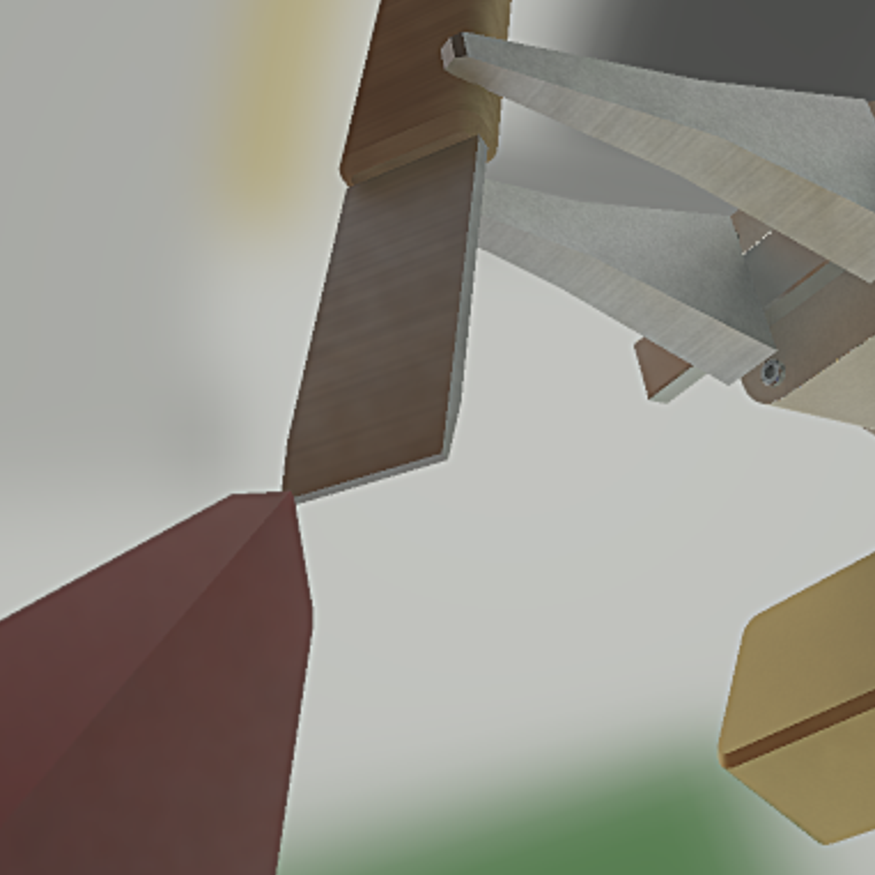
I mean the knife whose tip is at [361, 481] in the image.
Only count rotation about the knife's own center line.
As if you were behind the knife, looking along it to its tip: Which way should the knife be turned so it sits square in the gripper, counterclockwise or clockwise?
Clockwise

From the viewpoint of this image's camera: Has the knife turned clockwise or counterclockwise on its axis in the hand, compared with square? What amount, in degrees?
Clockwise, 27.5 deg

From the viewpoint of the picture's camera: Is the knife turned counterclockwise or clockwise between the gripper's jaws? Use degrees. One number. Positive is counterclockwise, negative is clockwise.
-27.5
